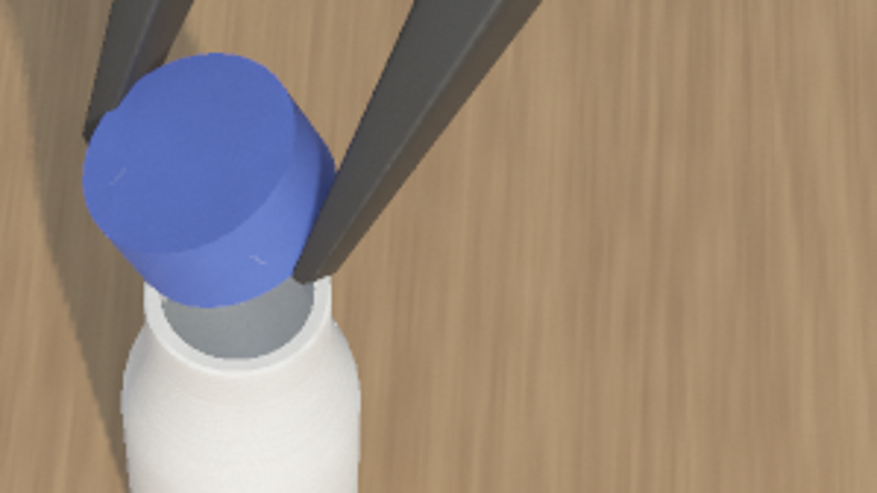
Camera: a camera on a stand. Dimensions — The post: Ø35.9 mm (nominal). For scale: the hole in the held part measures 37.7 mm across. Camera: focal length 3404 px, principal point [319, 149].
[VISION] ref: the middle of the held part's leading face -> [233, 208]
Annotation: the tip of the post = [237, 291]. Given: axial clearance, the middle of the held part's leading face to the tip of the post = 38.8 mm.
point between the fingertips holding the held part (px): [204, 211]
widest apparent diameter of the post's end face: 181 px
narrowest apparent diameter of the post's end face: 157 px
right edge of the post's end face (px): [327, 288]
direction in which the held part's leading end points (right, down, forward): [0.38, 0.51, 0.77]
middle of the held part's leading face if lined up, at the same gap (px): [233, 186]
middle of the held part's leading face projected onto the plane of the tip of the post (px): [237, 312]
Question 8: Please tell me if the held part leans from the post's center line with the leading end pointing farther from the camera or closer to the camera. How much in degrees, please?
2.6° closer
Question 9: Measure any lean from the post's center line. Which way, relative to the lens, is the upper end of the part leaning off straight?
Away from the lens
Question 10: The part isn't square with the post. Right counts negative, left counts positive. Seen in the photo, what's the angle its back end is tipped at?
22.3°
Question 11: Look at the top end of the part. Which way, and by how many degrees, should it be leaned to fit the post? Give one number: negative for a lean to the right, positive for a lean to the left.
-22.3°
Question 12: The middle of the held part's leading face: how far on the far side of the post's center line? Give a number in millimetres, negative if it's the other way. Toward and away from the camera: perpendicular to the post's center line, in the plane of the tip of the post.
-4.6
